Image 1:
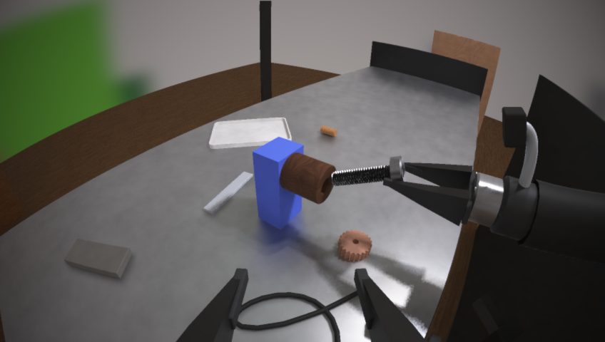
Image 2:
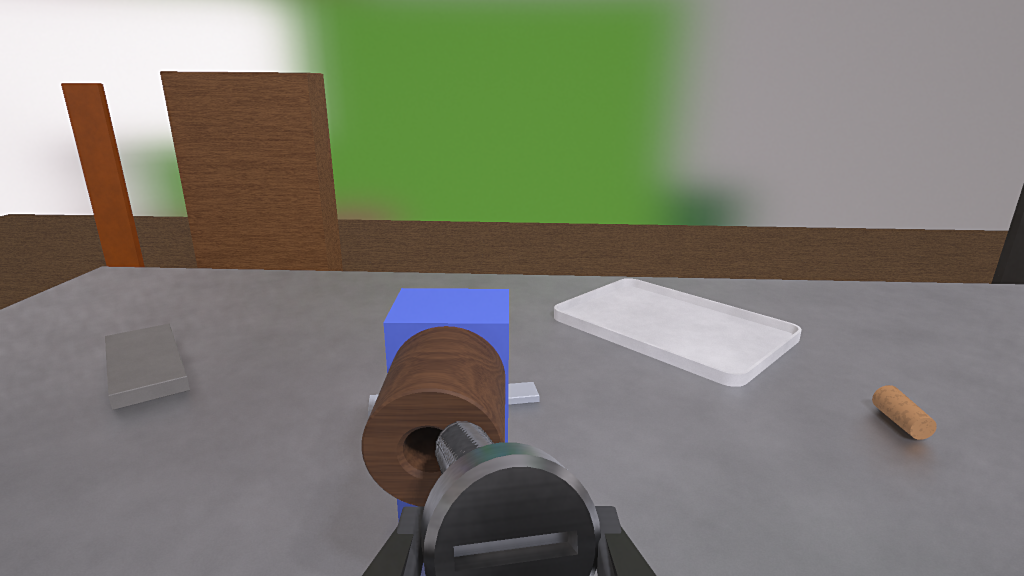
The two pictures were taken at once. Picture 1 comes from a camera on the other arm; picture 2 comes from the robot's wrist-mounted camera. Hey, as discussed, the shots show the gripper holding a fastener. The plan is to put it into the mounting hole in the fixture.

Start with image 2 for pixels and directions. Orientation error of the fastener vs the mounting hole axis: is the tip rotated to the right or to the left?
left

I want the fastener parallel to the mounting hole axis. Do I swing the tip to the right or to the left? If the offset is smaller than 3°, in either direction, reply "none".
right

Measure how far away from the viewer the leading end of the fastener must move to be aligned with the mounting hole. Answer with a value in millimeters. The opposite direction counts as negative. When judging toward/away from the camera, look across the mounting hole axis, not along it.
+7.8

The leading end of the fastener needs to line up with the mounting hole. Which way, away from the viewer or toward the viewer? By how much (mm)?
7.8 mm away

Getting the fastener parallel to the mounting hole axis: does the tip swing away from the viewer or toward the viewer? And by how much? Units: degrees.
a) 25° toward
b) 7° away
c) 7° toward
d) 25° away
a

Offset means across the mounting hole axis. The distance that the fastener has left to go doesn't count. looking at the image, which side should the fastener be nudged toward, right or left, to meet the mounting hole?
left

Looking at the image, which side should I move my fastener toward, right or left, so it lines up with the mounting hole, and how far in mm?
Left, 11.6 mm

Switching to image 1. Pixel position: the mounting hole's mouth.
(326, 186)

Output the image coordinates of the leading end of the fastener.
(333, 178)

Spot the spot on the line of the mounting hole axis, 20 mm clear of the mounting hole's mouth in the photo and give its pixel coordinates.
(339, 191)

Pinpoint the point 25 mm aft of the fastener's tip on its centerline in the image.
(352, 176)

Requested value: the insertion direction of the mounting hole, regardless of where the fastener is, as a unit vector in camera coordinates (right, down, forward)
[-0.83, -0.33, 0.45]

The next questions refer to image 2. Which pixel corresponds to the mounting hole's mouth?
(429, 453)

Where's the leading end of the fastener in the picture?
(462, 447)

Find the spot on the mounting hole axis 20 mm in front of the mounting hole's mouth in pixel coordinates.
(421, 489)

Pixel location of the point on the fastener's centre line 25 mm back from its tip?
(471, 465)

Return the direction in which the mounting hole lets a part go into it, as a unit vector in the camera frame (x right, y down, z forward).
[0.00, -0.34, 0.94]

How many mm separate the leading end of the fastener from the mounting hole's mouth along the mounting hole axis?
4.1 mm

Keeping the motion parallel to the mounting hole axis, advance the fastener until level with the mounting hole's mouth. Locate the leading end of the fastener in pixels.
(462, 440)

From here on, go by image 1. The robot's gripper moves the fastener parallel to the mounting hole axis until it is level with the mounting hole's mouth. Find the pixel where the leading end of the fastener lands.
(331, 177)
